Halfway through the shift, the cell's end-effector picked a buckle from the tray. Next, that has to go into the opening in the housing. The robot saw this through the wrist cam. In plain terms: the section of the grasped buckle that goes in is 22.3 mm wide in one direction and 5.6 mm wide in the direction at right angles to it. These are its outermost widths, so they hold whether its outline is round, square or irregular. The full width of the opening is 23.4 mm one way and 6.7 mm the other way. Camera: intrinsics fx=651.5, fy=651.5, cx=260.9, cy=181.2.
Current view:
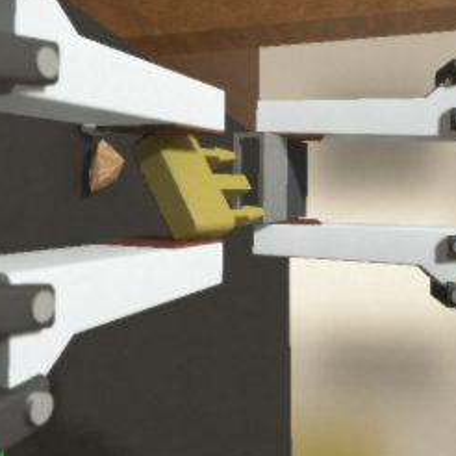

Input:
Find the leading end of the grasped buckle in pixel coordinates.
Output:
(241, 187)

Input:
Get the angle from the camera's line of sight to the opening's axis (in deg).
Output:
21

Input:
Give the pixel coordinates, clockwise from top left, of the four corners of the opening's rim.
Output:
(238, 137), (259, 137), (258, 218), (237, 217)

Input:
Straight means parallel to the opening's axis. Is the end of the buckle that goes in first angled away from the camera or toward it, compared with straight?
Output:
toward

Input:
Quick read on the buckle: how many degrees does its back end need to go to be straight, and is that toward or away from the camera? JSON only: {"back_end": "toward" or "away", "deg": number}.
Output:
{"back_end": "toward", "deg": 5}

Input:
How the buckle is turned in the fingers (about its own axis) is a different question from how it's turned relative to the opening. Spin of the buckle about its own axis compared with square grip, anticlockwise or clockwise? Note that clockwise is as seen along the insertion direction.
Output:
anticlockwise

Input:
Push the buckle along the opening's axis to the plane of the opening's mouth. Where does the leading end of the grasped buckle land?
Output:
(250, 187)

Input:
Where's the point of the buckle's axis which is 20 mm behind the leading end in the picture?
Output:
(206, 186)

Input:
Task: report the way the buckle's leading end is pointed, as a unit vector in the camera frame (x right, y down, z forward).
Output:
[0.42, 0.01, 0.91]

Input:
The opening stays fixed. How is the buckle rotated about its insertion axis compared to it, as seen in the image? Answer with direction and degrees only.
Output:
counterclockwise 30 degrees

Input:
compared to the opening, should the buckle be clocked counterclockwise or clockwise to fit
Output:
clockwise

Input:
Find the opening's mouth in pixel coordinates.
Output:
(248, 177)
